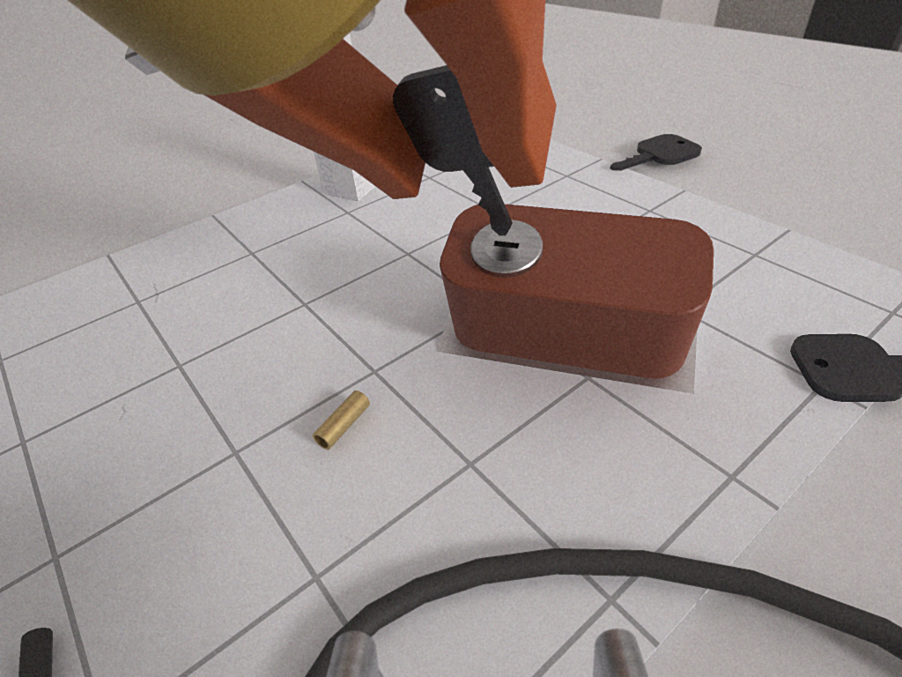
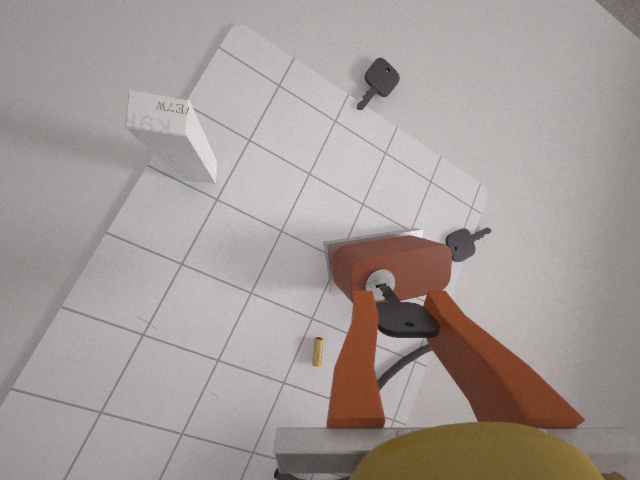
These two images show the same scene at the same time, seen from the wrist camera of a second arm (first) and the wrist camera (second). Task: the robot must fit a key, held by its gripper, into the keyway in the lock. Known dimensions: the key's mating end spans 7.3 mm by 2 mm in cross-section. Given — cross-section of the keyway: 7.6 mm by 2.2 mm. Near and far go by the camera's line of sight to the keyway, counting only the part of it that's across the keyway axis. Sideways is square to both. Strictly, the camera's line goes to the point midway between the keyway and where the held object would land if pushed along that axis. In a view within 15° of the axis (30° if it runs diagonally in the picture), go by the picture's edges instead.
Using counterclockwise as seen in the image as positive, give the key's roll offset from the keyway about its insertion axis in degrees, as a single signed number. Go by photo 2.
-5

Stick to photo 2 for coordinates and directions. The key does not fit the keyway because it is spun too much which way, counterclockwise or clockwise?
clockwise

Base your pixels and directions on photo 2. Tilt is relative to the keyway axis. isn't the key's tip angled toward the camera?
no

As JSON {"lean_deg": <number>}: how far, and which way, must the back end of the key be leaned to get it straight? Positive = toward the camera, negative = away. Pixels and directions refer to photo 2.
{"lean_deg": -13}

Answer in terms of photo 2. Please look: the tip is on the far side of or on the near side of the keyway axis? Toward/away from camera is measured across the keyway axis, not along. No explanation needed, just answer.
Near side

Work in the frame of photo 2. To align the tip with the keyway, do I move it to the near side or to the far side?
Far side

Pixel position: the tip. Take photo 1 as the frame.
[503, 233]

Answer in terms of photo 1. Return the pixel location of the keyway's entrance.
[506, 244]

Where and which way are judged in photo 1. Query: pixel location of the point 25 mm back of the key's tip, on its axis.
[472, 164]

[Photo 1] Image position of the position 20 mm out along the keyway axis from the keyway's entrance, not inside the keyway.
[502, 193]

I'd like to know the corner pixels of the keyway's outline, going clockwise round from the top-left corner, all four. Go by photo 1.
[494, 240], [519, 243], [518, 248], [493, 246]

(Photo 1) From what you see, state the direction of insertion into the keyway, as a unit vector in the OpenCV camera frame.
[0.13, 0.56, 0.82]

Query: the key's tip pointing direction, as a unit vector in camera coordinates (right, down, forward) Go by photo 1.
[0.39, 0.60, 0.70]

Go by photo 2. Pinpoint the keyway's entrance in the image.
[380, 285]

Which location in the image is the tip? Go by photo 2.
[382, 286]

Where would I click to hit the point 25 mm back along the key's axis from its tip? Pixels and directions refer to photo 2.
[394, 304]

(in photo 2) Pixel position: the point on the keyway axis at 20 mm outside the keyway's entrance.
[399, 298]

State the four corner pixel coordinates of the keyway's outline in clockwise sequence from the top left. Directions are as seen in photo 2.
[375, 285], [386, 282], [386, 286], [375, 288]

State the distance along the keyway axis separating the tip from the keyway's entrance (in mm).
3.5

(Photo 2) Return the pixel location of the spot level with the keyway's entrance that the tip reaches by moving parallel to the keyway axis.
[379, 284]

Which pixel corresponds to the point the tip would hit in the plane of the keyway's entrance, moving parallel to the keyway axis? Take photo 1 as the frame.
[504, 241]

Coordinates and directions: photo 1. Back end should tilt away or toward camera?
toward

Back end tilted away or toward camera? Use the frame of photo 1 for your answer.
away
